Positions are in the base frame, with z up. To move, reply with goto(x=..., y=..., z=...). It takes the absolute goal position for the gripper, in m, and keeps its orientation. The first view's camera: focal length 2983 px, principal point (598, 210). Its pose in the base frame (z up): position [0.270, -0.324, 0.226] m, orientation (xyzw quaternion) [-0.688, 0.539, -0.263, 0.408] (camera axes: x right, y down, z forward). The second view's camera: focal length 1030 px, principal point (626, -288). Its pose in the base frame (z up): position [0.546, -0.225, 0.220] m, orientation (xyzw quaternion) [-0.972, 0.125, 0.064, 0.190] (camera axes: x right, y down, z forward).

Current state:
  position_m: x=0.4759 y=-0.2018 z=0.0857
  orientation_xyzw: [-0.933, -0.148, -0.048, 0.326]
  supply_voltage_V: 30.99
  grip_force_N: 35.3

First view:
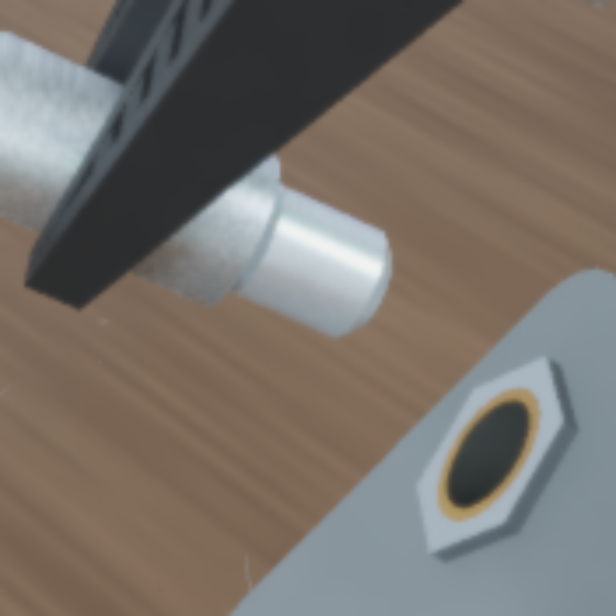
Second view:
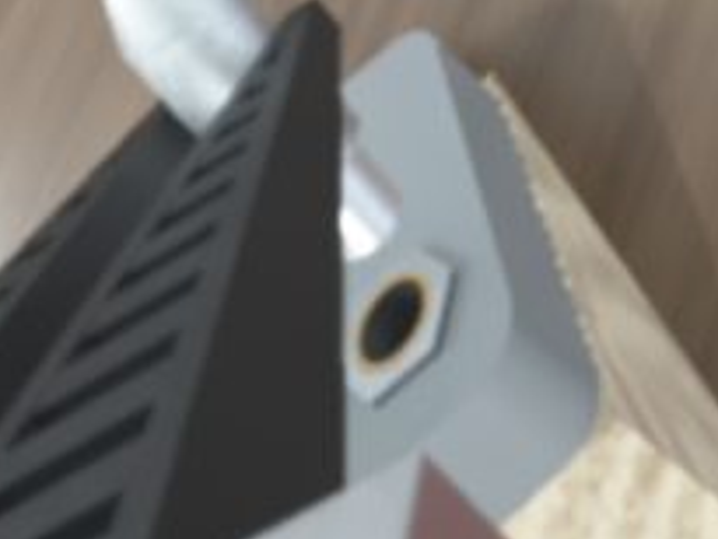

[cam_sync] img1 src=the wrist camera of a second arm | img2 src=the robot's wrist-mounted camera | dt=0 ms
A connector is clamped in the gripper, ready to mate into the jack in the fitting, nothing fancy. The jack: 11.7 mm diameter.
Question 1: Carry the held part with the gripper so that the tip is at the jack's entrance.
goto(x=0.4708, y=-0.2136, z=0.0720)
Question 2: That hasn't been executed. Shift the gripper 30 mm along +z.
goto(x=0.4759, y=-0.2018, z=0.1157)
